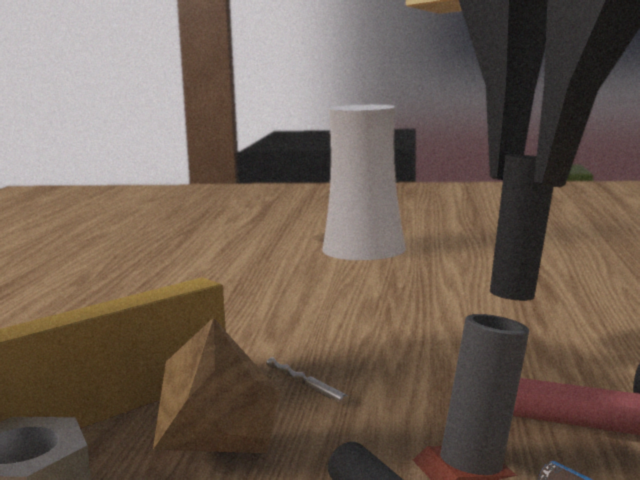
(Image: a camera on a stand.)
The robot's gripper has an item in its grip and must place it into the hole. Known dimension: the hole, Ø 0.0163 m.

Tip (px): (511, 294)
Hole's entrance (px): (497, 323)
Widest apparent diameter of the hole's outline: 51 px
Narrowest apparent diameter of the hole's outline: 12 px
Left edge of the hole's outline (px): (472, 317)
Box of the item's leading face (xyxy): [489, 288, 534, 300]
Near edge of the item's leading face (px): (511, 299)
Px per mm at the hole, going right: 3.1
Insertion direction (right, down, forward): [-0.14, 0.97, 0.18]
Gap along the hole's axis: 9.7 mm
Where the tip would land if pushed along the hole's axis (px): (506, 322)
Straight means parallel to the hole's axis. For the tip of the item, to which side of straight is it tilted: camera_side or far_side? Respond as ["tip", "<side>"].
["tip", "far_side"]
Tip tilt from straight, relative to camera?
2° away from the camera.
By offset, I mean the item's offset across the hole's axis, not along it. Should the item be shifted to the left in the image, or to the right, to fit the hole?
It should be shifted to the left.
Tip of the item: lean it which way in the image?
Left
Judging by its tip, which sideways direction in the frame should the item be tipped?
Left
